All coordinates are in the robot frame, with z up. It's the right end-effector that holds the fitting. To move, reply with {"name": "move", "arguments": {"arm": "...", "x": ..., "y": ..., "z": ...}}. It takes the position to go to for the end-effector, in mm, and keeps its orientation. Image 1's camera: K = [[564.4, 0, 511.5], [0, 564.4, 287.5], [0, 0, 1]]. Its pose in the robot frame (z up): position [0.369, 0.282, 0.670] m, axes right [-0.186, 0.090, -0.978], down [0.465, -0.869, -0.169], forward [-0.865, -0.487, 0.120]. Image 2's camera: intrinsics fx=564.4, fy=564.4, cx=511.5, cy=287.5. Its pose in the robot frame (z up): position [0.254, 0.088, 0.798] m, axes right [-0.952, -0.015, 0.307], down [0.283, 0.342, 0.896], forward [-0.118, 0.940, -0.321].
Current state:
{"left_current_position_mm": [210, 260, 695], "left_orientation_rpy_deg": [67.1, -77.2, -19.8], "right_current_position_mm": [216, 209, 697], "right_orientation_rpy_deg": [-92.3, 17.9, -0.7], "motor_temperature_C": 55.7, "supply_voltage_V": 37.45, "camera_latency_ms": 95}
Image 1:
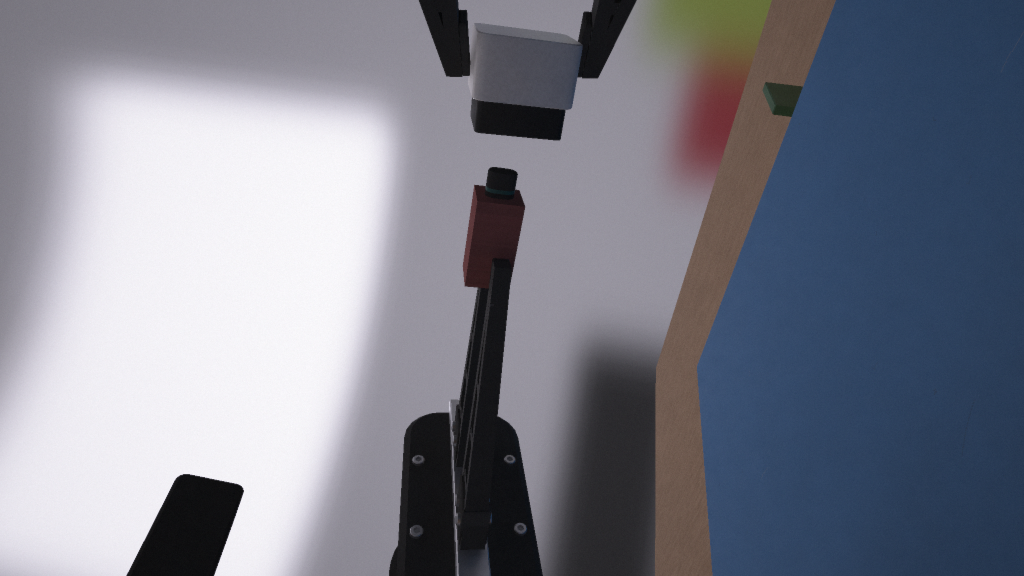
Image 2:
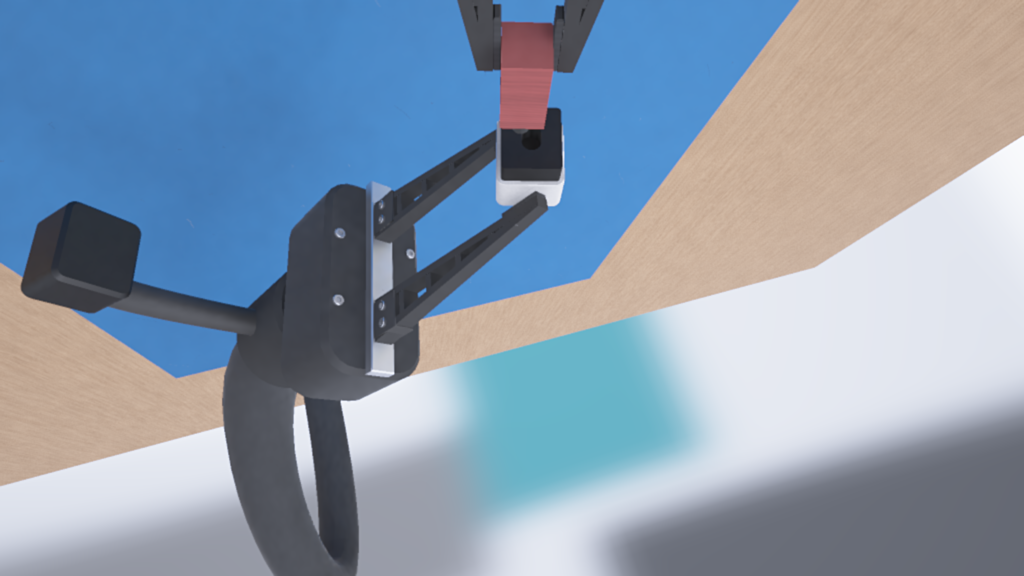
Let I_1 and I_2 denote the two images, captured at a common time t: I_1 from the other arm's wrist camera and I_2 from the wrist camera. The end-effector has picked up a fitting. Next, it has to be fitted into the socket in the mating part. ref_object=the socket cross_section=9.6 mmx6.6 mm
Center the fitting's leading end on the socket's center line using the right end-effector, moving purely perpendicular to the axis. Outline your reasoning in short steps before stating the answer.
Now at [216, 209, 697]
Move by [-5, 0, -1]
x: 216 - 5 = 211
y: 209 + 0 = 209
z: 697 - 1 = 696
Answer: {"name": "move", "arguments": {"arm": "right", "x": 211, "y": 209, "z": 696}}
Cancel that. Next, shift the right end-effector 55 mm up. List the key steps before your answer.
Now at [216, 209, 697]
Move by [0, 0, 55]
x: 216 + 0 = 216
y: 209 + 0 = 209
z: 697 + 55 = 752
Answer: {"name": "move", "arguments": {"arm": "right", "x": 216, "y": 209, "z": 752}}
